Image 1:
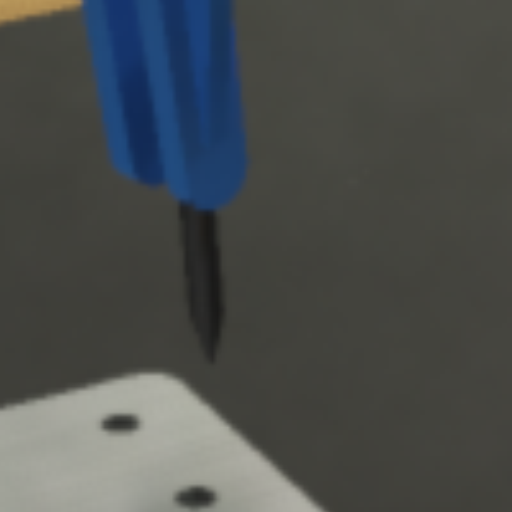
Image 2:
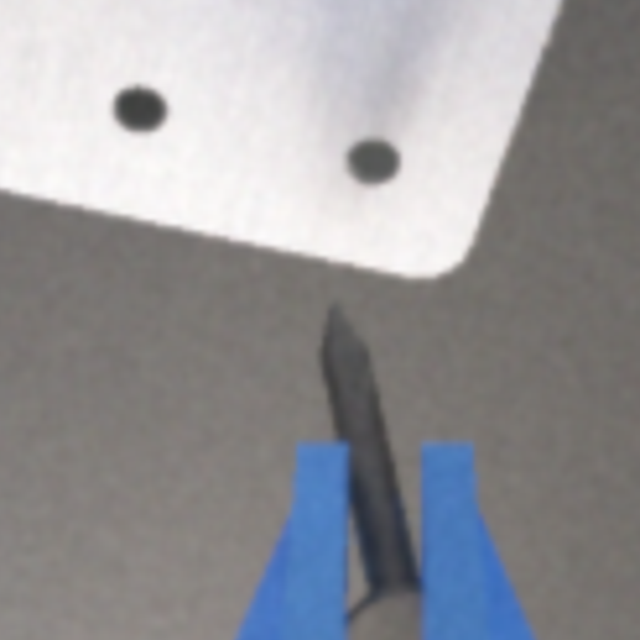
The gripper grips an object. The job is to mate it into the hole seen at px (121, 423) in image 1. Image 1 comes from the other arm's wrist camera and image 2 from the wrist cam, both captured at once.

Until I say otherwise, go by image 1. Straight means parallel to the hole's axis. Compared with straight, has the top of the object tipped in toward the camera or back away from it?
It has tipped 9 degrees back away from the camera.
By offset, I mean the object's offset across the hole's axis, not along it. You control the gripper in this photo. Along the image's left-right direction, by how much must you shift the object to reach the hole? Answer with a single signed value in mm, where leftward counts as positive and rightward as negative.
+11.0 mm
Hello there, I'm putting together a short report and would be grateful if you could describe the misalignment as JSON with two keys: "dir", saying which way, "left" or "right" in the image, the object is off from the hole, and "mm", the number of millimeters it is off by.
{"dir": "right", "mm": 11.0}
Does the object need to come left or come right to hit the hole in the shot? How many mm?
Left, 11.0 mm
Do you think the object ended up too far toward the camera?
No
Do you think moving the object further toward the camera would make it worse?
No
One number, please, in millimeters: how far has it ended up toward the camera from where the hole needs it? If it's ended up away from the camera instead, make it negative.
-4.5 mm
